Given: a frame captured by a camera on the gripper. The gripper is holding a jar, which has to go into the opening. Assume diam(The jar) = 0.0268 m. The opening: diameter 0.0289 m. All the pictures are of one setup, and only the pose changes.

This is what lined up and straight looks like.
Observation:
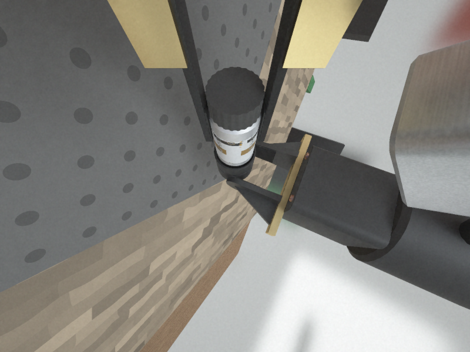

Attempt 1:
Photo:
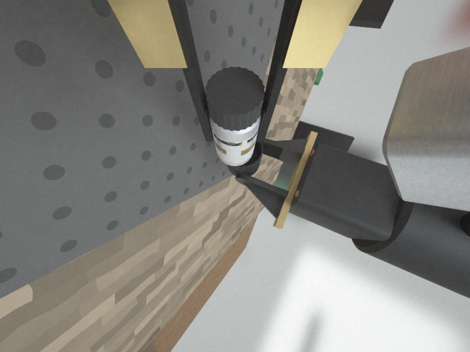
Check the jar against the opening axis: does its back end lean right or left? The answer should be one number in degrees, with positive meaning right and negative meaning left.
2.4

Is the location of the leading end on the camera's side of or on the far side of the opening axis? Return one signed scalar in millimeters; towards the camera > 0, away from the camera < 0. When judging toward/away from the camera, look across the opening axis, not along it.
4
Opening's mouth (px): (243, 148)
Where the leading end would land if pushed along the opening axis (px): (235, 153)

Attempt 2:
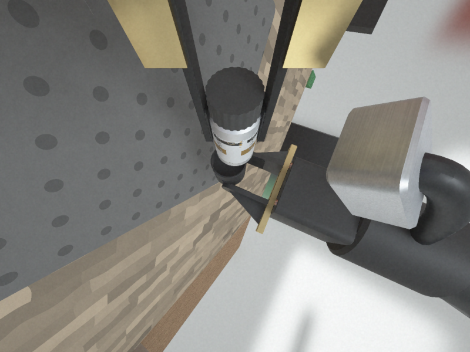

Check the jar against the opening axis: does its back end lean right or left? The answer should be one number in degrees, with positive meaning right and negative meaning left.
0.6
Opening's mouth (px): (228, 160)
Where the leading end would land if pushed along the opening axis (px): (235, 160)

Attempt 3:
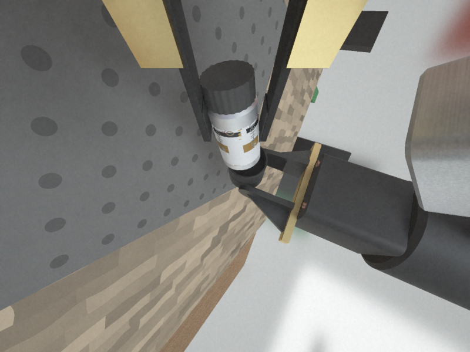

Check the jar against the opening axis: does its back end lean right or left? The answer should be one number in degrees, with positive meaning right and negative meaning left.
-7.7

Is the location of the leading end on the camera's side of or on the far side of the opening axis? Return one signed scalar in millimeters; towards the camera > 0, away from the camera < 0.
2
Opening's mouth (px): (247, 159)
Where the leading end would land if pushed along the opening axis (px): (241, 161)

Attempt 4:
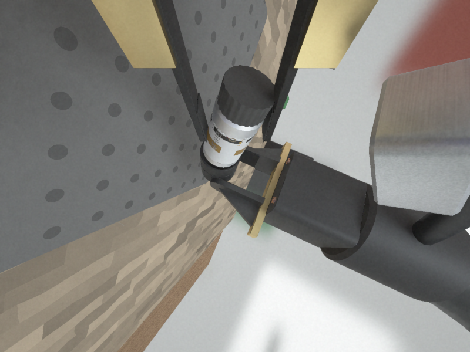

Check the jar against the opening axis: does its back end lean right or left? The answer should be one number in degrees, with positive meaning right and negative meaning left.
8.3

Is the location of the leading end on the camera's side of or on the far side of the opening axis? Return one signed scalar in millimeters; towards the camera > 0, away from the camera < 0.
2
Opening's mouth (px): (221, 151)
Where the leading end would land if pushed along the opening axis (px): (220, 153)
